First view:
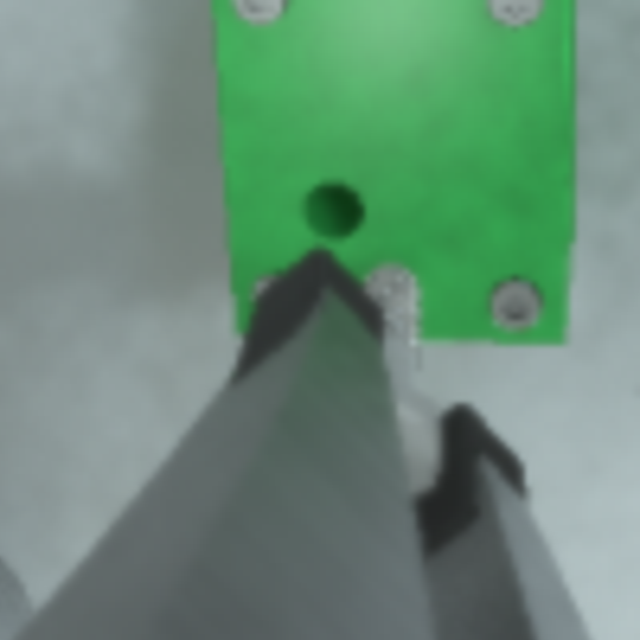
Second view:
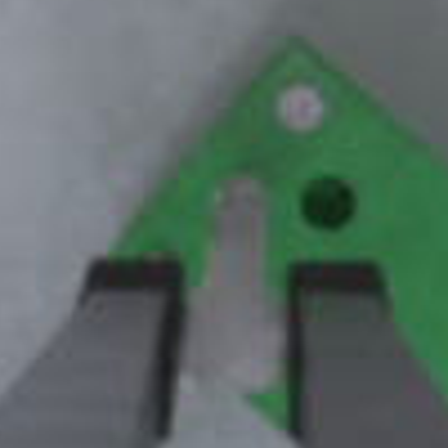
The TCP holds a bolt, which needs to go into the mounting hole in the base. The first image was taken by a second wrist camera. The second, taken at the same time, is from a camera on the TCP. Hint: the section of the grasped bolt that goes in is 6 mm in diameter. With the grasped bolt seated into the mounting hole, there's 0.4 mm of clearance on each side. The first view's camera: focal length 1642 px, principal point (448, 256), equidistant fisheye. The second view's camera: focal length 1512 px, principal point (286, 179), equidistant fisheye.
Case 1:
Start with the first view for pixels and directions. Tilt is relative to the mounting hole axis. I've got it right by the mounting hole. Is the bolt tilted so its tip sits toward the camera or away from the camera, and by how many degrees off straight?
Tip away from the camera, 8°
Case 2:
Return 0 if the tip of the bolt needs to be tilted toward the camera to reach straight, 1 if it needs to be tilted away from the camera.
0
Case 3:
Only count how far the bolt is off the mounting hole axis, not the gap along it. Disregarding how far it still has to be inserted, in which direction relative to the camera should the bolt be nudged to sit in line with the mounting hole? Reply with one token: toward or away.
toward
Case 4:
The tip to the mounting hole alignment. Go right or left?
left
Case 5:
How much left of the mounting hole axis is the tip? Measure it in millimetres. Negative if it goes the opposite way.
-8.8
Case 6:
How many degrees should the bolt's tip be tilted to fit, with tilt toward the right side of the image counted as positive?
4°
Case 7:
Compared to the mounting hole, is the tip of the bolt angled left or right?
Left.
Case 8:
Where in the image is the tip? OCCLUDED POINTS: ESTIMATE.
(391, 290)
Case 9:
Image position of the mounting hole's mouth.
(333, 211)
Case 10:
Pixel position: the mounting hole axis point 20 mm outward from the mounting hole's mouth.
(299, 288)
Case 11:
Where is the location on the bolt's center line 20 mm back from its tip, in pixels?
(387, 356)
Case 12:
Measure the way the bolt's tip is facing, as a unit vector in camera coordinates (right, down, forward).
[-0.01, -0.30, 0.95]
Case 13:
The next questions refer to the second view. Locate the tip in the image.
(239, 199)
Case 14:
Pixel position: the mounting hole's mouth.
(328, 203)
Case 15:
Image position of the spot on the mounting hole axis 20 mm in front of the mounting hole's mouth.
(334, 234)
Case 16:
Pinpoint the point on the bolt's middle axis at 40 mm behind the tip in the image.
(232, 335)
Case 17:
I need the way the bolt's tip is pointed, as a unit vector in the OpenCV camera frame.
[-0.01, -0.30, 0.95]
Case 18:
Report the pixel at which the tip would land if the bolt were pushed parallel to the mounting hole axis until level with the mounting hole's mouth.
(240, 197)
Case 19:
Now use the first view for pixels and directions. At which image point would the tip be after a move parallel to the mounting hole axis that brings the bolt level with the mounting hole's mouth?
(393, 283)
